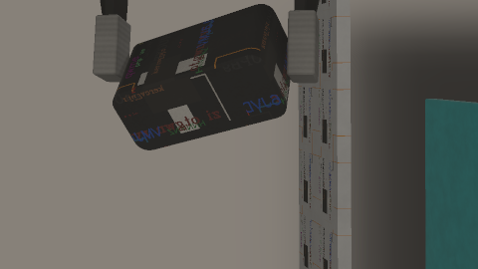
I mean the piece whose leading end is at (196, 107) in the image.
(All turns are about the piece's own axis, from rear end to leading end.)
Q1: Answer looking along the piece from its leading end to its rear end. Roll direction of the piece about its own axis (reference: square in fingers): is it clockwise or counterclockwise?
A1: Counterclockwise
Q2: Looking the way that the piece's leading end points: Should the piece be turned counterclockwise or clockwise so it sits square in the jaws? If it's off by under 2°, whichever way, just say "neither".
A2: Counterclockwise
